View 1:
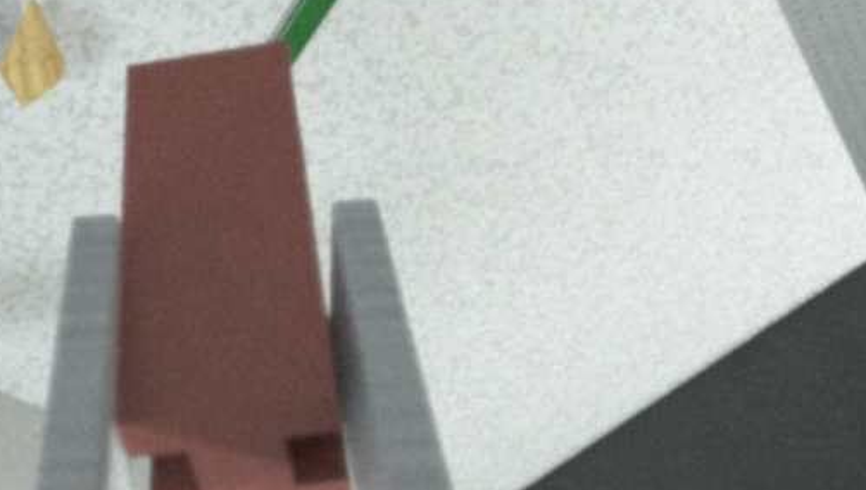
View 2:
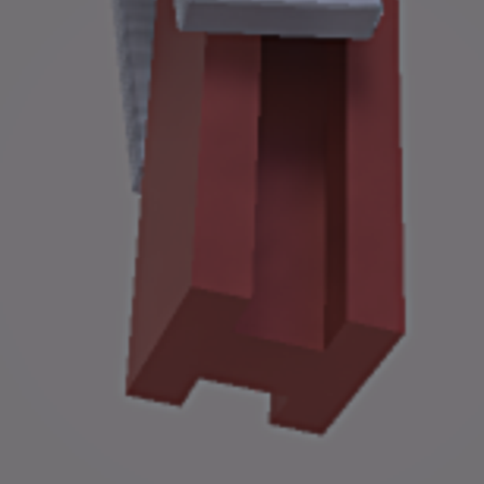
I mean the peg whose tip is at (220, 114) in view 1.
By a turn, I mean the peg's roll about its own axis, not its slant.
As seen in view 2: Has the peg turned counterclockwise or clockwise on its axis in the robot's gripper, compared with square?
clockwise

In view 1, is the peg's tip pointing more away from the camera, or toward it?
away

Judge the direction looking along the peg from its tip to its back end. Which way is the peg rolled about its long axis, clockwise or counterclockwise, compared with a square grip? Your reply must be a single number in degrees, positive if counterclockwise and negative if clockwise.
-7

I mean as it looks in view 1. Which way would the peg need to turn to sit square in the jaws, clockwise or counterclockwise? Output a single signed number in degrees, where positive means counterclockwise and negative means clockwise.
-7

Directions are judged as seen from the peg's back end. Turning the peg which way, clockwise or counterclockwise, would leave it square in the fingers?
clockwise

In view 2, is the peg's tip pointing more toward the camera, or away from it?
toward
